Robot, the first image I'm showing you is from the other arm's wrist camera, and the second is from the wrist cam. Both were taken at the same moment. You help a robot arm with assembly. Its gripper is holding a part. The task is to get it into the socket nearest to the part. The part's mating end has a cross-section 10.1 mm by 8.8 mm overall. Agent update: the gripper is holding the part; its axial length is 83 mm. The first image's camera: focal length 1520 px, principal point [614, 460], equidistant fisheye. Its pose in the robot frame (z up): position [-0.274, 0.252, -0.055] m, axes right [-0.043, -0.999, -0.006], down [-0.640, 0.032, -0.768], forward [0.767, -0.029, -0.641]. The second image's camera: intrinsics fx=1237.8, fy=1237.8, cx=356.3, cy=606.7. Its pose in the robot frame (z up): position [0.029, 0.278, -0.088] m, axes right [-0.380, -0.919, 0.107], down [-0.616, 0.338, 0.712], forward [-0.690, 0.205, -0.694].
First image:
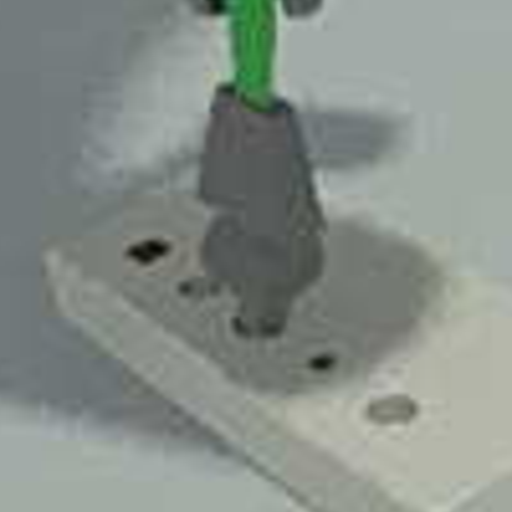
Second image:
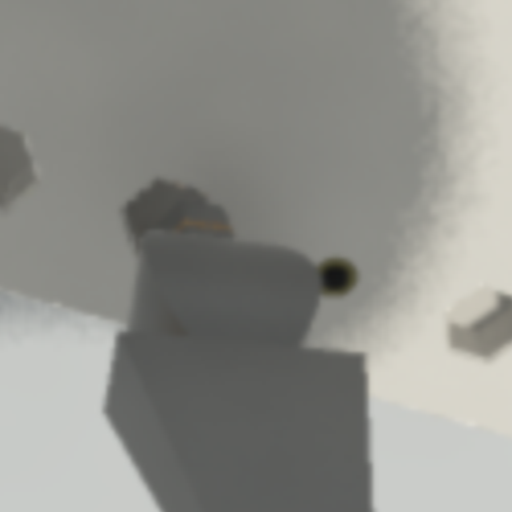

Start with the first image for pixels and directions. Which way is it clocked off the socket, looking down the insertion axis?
Counterclockwise

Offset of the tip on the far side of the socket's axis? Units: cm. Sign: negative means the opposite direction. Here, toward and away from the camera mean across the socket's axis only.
-0.23

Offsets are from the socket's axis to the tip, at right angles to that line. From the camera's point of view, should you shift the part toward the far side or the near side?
The far side

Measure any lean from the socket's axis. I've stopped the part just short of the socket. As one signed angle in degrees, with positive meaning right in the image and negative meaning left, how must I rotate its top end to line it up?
-5°

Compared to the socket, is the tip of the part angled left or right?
Left.

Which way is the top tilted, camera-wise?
Toward the camera.

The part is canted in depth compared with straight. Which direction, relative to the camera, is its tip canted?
Away from the camera
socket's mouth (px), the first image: [258, 322]
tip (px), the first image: [266, 323]
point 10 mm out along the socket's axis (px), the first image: [251, 279]
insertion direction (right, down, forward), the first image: [0.01, 0.77, 0.64]
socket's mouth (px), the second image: [170, 224]
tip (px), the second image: [193, 236]
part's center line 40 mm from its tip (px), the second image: [262, 470]
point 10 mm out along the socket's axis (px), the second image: [170, 271]
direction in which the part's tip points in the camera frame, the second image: [-0.24, -0.73, 0.64]
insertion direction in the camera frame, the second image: [-0.11, -0.71, 0.69]
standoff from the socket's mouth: 0.09 cm
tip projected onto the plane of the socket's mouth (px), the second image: [193, 232]
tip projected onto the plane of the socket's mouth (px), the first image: [266, 327]

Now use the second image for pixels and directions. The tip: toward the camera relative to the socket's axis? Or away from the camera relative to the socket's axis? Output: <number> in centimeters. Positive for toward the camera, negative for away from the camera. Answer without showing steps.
-0.09

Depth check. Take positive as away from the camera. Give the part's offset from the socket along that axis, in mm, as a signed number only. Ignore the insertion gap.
+0.9
